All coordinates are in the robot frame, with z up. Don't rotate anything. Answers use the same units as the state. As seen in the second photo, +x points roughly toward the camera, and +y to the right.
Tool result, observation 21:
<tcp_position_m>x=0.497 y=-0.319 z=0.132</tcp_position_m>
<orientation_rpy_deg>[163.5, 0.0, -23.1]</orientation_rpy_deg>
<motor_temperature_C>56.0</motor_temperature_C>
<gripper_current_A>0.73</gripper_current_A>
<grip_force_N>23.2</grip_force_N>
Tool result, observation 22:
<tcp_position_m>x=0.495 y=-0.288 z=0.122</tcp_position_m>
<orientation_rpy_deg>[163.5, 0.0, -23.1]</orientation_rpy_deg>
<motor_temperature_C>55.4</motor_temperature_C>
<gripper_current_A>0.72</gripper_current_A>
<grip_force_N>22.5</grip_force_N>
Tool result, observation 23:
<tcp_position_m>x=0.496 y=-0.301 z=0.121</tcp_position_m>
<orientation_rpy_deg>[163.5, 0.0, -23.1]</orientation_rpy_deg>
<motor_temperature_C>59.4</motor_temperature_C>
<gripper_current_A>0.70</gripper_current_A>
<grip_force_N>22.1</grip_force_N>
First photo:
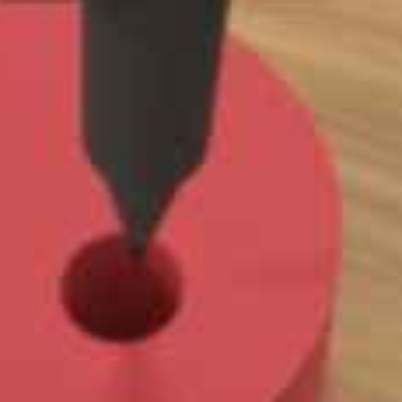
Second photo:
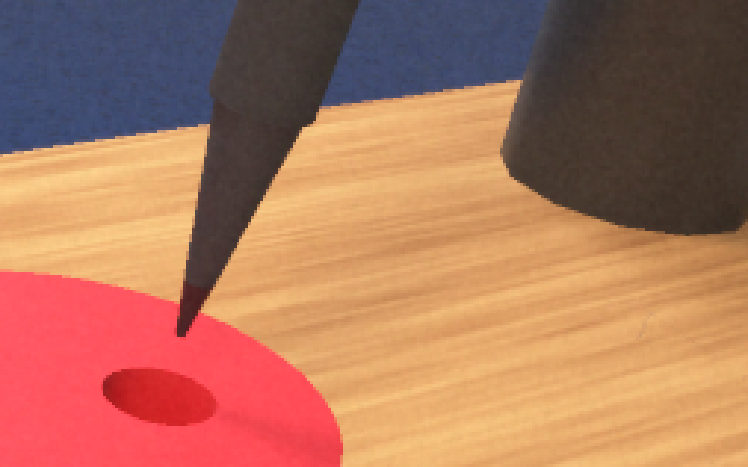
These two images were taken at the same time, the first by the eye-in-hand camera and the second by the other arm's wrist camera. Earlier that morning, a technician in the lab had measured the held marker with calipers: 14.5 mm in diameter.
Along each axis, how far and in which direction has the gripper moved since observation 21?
x=-0.001 y=0.018 z=-0.011
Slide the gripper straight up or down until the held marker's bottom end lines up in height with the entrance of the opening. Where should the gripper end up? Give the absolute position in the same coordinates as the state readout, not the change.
x=0.496 y=-0.301 z=0.112
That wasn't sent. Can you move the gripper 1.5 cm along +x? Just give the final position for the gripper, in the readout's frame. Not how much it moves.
x=0.511 y=-0.301 z=0.121
